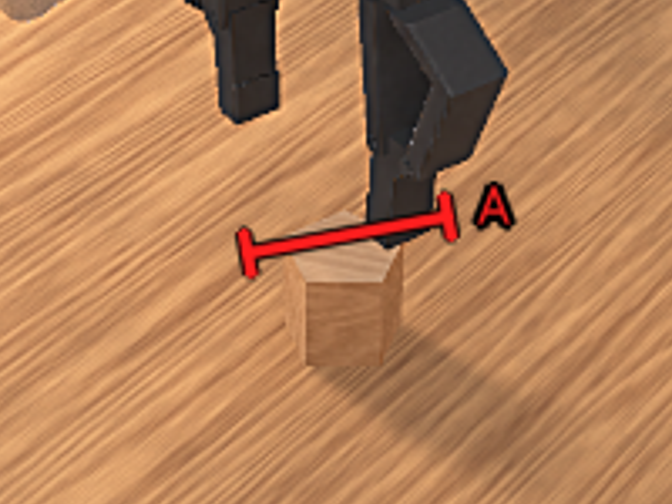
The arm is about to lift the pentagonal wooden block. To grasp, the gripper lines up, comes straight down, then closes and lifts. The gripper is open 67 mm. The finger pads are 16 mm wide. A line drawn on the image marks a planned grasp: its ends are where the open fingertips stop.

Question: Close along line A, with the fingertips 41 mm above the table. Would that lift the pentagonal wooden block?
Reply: No.
